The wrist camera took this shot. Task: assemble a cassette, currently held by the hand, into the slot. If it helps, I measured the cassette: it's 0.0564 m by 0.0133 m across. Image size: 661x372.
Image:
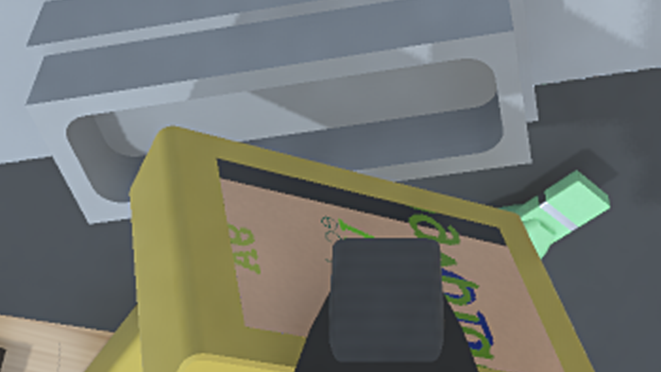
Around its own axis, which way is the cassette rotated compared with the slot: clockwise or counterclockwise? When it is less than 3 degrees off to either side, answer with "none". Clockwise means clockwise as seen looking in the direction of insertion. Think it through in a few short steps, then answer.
Across its leading end, its midline runs from (146, 160) to (499, 244)
Matched to the slot, that would run from (144, 265) to (527, 148)
So it's rolled about 39° clockwise
=> clockwise
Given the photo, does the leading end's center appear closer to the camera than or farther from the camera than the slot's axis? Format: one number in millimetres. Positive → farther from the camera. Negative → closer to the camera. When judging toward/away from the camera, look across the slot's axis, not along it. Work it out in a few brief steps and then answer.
Leading end at (337, 206), slot at (284, 134)
Gap along the axis ≈ 7.5 mm
Pushed straight in, it lands at (339, 168)
Its miss has a component of 30.3 px farther from the camera
Scale that way ≈ 5.16 px/mm
Offset = 30.3 / 5.16 = 5.9 mm
=> 5.9
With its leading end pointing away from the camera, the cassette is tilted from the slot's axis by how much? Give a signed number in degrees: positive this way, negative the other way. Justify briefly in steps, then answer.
Leading end at (337, 206)
10 mm back along its center line: (352, 256)
If it were straight, that would be at (335, 260)
The difference has a component of 3.3 px closer to the camera
At about 5.08 px/mm, that's 3.3 / 5.08 = 0.6 mm
Its back end leans asin(0.6 / 10) = 3° that way, so its leading end points farther from the camera
=> 3
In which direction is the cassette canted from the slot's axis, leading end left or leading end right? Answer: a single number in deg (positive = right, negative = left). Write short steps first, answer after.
Leading end at (337, 206)
10 mm back along its center line: (352, 256)
If it were straight, that would be at (335, 260)
The difference has a component of 16.6 px right
At about 7.58 px/mm, that's 16.6 / 7.58 = 2.2 mm
Its back end leans asin(2.2 / 10) = 13° that way, so its leading end points left
=> -13
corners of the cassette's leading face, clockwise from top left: (164, 123), (520, 215), (478, 273), (129, 195)
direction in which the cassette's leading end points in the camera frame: [-0.23, -0.61, 0.76]
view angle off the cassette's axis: 44 degrees
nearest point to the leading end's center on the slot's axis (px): (281, 171)
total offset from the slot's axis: 10.0 mm
